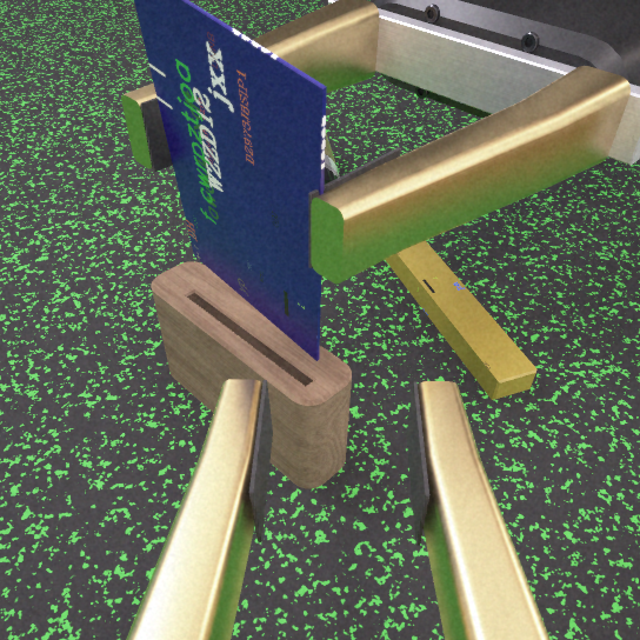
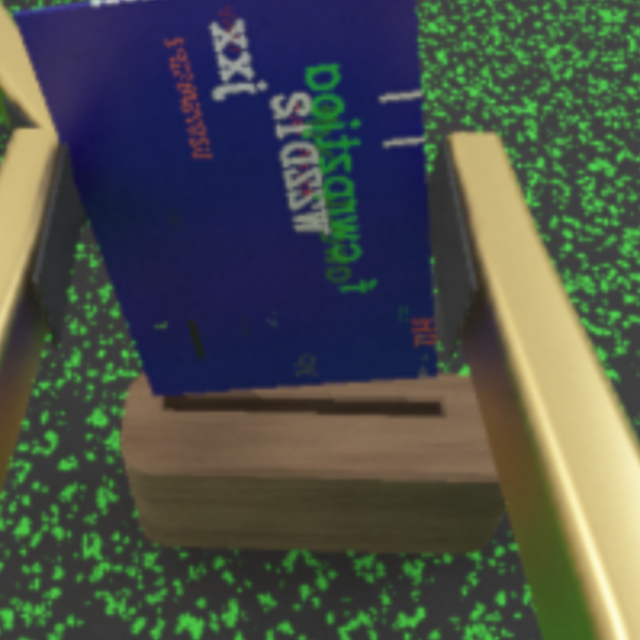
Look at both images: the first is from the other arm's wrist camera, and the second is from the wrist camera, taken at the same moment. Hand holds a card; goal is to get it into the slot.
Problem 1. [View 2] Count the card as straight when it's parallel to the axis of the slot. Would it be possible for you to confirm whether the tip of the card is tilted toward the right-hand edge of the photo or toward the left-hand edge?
It is tilted toward the right-hand edge.

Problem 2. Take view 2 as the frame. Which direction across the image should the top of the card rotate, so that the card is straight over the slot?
Right

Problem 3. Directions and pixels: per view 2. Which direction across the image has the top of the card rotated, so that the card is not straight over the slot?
Left

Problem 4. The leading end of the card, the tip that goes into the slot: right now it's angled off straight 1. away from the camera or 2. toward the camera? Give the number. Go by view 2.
2

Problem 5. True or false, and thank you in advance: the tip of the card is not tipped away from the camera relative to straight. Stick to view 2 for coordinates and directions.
True

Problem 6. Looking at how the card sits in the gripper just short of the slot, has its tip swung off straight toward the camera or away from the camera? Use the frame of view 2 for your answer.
Its tip has swung 8° toward the camera.

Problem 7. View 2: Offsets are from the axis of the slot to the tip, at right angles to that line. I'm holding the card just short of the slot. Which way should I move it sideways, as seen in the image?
Right.

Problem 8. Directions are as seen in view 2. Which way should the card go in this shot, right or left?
It should go right.

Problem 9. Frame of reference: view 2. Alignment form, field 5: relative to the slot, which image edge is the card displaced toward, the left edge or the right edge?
Left edge

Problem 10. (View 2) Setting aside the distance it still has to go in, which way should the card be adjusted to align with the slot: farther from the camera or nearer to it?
Farther

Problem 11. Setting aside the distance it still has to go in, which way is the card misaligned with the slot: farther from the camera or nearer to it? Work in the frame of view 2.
Nearer

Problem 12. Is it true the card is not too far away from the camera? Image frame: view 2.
Yes
